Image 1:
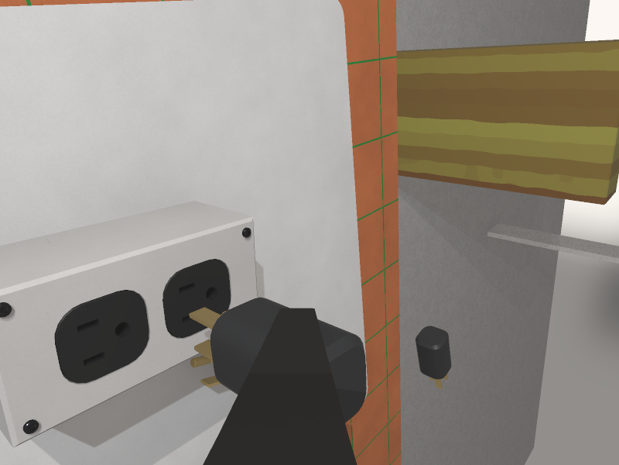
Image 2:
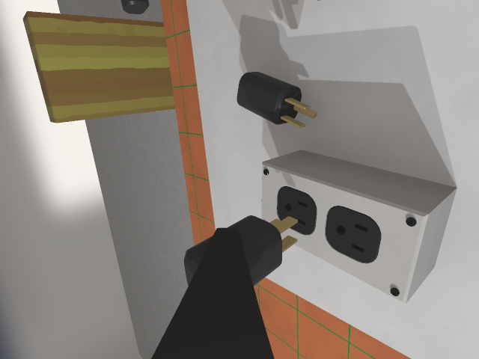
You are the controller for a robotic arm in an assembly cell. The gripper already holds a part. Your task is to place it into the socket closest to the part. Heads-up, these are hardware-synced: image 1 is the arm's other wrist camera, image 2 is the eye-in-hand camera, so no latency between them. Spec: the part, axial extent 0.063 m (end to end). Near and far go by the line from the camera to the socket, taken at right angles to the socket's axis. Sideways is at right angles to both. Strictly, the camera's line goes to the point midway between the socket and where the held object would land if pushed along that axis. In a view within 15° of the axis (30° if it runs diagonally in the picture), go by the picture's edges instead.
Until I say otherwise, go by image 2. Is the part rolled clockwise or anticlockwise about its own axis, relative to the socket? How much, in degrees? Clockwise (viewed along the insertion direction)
Anticlockwise, 1°
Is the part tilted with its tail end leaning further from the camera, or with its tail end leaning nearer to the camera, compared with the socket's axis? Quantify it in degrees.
0°
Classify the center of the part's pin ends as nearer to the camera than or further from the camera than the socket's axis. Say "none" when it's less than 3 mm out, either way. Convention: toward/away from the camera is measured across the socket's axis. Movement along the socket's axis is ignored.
Nearer
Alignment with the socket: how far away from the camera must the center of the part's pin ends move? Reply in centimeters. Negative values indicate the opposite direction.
0.66
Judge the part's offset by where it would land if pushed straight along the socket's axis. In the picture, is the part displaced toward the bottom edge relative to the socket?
Yes
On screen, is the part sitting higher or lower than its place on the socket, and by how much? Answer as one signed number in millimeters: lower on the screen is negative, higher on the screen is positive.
-5.4 mm
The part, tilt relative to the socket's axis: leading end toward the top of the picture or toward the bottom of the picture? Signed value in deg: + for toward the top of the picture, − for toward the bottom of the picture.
4
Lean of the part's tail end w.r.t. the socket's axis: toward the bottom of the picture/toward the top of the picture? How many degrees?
Down, 4°
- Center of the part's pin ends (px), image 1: (211, 322)
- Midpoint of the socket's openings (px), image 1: (199, 298)
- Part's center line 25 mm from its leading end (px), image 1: (254, 345)
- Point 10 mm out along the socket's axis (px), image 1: (214, 305)
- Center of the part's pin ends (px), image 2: (286, 225)
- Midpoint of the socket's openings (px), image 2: (295, 210)
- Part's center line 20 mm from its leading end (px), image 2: (263, 240)
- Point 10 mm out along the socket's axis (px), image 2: (285, 215)
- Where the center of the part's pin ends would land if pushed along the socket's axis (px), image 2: (306, 214)
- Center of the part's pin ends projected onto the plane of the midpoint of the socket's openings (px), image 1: (181, 306)
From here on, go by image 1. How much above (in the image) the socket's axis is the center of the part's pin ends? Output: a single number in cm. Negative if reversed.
-0.61
